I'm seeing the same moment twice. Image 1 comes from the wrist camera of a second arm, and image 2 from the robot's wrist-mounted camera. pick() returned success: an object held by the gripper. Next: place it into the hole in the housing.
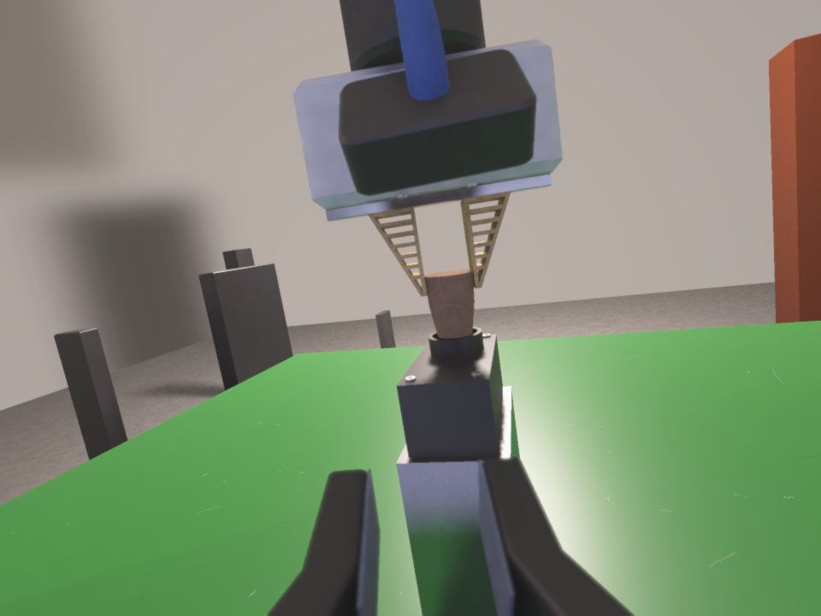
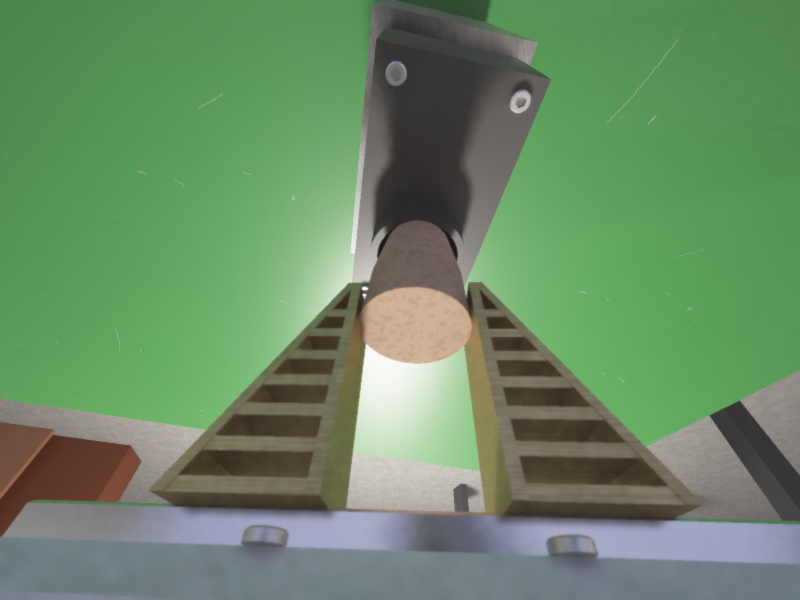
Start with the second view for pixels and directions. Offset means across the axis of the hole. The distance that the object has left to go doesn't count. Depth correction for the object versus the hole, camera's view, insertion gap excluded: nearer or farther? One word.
farther
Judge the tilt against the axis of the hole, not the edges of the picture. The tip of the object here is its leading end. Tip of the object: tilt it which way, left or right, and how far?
2° to the left
